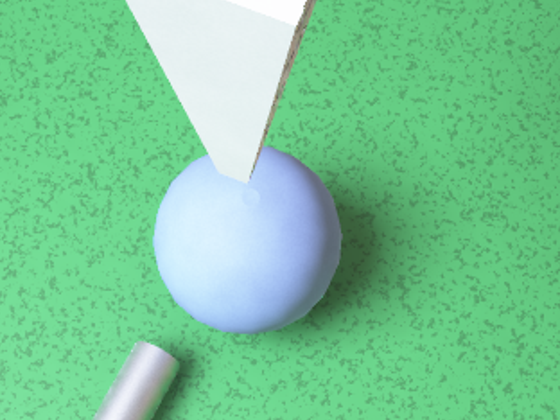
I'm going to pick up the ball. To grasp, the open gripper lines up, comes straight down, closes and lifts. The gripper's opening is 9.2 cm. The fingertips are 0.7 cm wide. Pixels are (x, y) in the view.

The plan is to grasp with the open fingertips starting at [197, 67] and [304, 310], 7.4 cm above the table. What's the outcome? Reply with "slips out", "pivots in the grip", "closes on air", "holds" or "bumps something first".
closes on air
